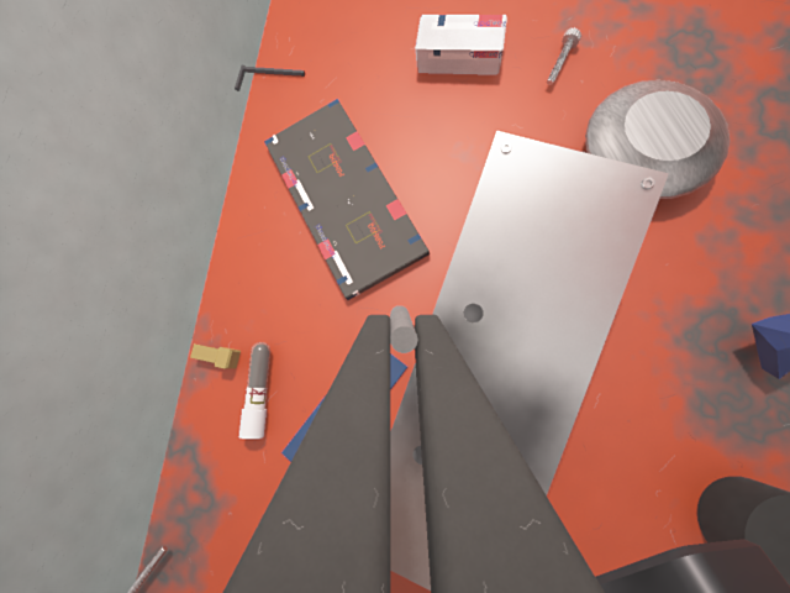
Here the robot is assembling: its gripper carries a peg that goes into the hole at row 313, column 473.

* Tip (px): (399, 314)
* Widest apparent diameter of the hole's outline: 20 px
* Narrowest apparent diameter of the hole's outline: 19 px
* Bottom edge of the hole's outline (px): (473, 322)
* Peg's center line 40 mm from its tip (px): (403, 335)
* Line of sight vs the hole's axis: 1°
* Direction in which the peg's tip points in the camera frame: [0.00, -0.12, 0.99]
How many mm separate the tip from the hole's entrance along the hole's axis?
Can't tell exactly when looking along the axis: about 3 to 19 mm. A look from the side would settle it.
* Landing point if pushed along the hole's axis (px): (404, 314)
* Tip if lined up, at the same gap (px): (473, 313)
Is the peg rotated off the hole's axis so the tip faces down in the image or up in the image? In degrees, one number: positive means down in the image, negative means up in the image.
-8
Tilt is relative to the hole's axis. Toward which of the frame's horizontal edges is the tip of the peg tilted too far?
Toward the top edge
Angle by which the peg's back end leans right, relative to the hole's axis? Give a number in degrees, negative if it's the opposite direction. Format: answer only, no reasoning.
12
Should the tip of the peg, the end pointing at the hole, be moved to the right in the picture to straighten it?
Yes
